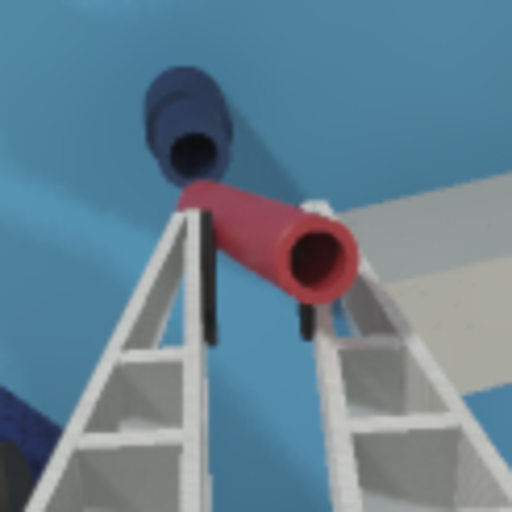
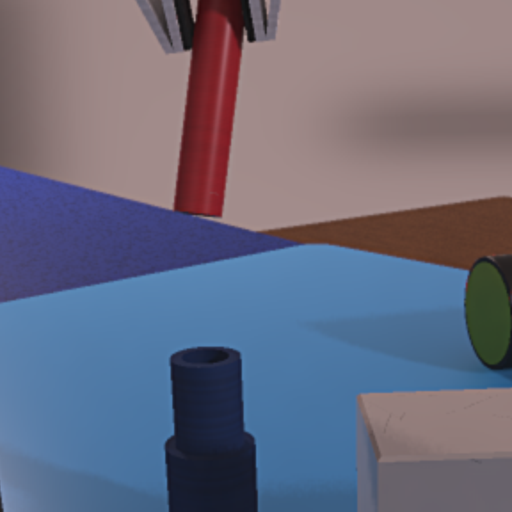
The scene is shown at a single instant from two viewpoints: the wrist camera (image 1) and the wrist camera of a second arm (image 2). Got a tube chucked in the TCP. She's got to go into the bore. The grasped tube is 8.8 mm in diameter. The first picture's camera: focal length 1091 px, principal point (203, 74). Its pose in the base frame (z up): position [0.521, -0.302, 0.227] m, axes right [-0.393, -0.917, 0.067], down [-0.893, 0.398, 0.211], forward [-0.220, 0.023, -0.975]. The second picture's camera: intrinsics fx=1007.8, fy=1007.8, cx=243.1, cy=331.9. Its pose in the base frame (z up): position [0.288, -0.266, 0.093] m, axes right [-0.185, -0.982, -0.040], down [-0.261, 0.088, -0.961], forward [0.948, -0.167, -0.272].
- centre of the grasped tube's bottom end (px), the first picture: (204, 208)
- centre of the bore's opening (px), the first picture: (194, 156)
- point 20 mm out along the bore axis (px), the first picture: (201, 191)
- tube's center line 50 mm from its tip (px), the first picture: (283, 244)
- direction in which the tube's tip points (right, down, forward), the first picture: [-0.17, 0.04, 0.98]
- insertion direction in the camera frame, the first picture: [-0.07, -0.21, 0.98]
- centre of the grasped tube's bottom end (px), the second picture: (197, 214)
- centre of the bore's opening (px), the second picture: (205, 356)
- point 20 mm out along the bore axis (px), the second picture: (199, 250)
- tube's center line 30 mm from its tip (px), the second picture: (217, 43)
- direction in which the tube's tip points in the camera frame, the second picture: [-0.12, 0.99, 0.05]
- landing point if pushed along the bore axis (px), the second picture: (205, 357)
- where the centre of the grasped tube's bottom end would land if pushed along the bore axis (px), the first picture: (194, 159)

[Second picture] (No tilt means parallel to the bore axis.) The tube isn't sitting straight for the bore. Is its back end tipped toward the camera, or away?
Away

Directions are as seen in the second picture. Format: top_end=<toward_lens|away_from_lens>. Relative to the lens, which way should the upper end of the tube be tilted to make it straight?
top_end=toward_lens

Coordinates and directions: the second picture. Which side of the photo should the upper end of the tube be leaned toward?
The left.

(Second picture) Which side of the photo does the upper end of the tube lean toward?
The right.

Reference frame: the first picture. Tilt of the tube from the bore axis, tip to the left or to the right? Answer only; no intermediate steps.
left
